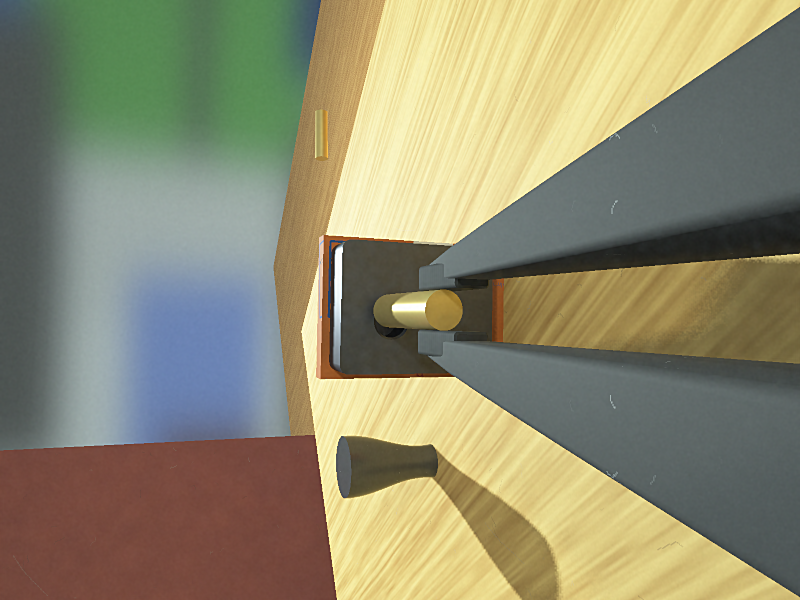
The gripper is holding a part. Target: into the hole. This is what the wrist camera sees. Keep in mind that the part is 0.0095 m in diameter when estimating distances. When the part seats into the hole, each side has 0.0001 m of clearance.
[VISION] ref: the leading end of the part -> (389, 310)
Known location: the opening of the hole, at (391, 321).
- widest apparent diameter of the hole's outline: 33 px
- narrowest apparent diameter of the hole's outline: 31 px
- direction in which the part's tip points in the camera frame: [-0.35, 0.02, 0.94]
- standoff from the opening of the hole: 0.32 cm
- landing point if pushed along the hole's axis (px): (385, 310)
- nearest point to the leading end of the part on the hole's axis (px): (395, 321)
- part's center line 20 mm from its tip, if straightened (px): (414, 310)
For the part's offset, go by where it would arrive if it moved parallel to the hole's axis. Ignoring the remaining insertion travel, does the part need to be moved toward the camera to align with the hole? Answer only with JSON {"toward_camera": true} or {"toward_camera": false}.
{"toward_camera": false}
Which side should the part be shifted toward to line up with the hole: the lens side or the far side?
the far side
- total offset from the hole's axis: 0.36 cm
